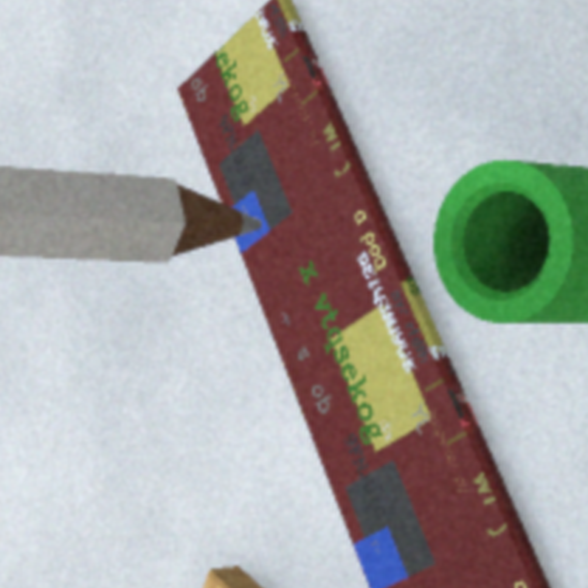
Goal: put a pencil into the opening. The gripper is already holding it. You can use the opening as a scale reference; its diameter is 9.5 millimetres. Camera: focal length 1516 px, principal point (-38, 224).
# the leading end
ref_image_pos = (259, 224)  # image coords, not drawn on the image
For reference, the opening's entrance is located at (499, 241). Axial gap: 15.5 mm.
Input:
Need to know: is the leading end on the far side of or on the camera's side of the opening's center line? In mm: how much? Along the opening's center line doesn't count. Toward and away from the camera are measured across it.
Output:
15.8 mm to the far side
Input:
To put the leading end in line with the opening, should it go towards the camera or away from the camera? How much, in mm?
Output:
15.8 mm towards
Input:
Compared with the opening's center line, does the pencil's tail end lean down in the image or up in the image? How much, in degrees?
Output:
0°
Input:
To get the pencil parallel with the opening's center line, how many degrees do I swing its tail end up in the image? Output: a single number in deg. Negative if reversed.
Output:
0
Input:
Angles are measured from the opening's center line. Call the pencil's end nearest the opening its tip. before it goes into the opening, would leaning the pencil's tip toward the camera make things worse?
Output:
yes
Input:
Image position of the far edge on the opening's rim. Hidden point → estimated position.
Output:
(458, 239)
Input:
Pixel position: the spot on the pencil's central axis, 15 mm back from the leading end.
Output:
(123, 217)
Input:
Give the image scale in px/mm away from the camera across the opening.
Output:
9.1
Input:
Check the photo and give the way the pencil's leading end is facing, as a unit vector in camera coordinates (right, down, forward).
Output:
[0.92, 0.05, 0.40]
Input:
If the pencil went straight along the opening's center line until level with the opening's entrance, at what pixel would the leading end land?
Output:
(368, 229)
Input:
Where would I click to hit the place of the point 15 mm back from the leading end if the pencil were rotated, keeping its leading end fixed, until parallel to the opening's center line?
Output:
(140, 219)
